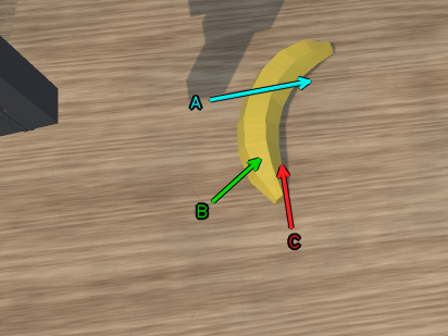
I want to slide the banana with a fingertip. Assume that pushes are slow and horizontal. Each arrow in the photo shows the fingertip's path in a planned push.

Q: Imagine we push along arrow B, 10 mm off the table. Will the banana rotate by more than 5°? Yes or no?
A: Yes
